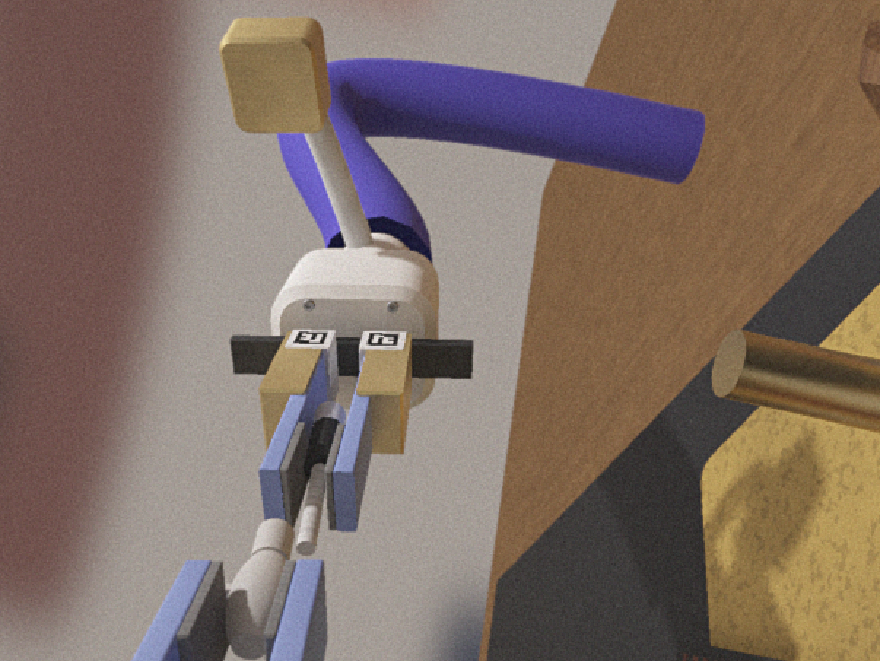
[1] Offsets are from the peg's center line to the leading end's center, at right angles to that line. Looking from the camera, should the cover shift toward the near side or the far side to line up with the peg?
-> Far side
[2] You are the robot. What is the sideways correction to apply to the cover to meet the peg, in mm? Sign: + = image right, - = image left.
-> +8 mm
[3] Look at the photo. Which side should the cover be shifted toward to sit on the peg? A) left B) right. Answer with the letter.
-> B
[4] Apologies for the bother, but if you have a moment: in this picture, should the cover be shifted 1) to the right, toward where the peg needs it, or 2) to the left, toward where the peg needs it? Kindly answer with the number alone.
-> 1
